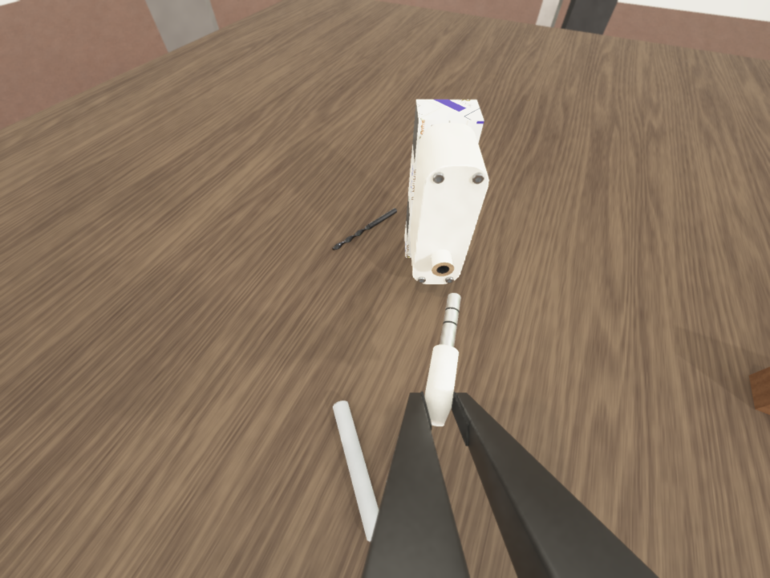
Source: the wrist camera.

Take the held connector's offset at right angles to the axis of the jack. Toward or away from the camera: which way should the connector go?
Toward the camera
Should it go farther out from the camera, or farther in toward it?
Farther in toward the camera, 1.8 mm.
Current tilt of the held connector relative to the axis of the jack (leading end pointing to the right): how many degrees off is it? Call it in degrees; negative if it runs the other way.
14
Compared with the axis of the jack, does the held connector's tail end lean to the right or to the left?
left
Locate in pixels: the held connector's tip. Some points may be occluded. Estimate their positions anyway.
(454, 295)
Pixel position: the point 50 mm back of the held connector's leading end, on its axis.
(438, 395)
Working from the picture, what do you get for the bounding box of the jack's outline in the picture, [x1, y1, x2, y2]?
[436, 265, 449, 273]
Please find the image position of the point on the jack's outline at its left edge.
(436, 270)
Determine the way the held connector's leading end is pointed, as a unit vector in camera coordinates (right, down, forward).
[0.25, -0.79, 0.57]
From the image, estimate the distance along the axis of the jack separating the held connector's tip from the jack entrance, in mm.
15.6 mm
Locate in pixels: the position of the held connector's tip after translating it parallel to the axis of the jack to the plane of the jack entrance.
(450, 270)
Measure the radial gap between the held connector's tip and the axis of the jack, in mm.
4.2 mm
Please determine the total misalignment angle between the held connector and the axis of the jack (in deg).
14°
